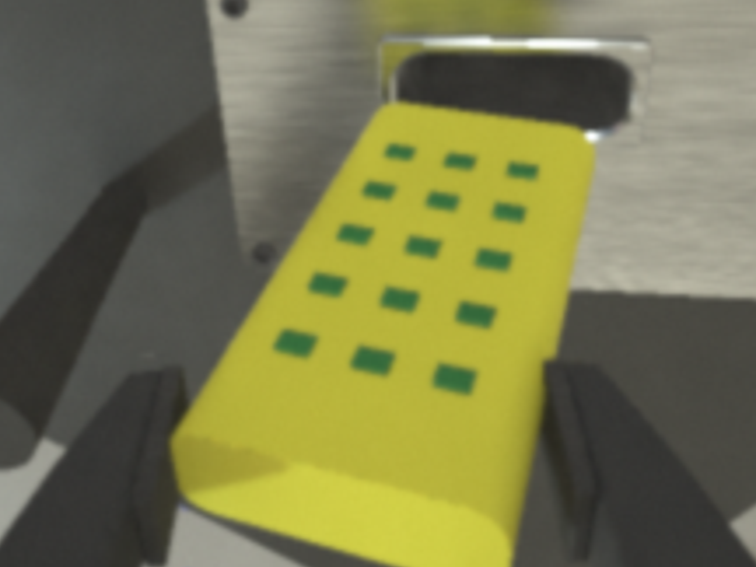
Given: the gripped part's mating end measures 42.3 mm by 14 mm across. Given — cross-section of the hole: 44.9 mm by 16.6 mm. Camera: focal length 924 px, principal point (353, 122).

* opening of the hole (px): (511, 95)
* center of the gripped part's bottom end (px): (480, 146)
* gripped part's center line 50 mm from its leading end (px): (406, 324)
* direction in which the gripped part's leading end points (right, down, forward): [0.32, -0.49, 0.81]
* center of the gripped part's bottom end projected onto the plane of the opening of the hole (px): (481, 122)
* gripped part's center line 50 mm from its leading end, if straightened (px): (471, 329)

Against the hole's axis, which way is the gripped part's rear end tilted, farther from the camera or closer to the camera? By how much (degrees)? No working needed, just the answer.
0°

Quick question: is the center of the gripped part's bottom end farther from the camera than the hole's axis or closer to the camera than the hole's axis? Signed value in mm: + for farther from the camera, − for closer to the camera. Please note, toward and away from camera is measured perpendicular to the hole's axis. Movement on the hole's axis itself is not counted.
6

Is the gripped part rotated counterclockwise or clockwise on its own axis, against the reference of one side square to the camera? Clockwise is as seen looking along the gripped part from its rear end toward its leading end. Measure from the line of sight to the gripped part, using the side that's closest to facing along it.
counterclockwise
